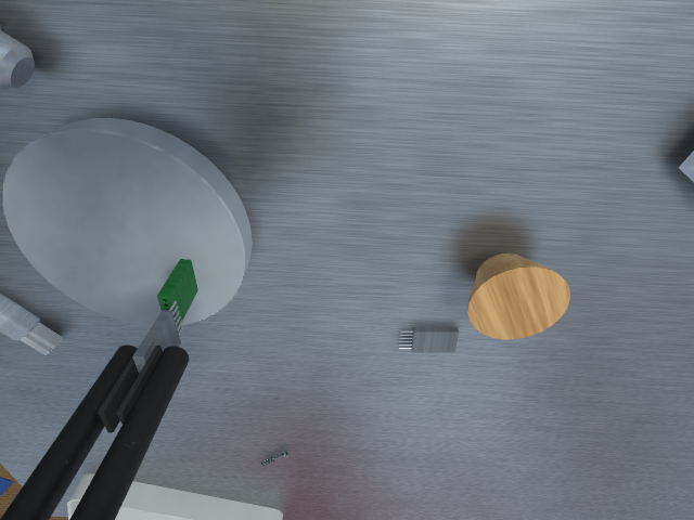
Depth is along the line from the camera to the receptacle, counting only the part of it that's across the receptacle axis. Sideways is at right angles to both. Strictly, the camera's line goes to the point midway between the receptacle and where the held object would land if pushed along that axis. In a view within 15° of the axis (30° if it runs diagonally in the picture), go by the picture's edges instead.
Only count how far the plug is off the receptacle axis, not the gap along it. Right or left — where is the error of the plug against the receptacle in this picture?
Right
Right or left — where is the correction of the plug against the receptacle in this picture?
Left
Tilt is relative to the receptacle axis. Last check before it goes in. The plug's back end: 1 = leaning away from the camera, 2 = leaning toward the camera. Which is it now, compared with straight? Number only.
2
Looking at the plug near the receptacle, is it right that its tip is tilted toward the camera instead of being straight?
No
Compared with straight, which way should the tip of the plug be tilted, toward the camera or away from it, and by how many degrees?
Toward the camera, 4°
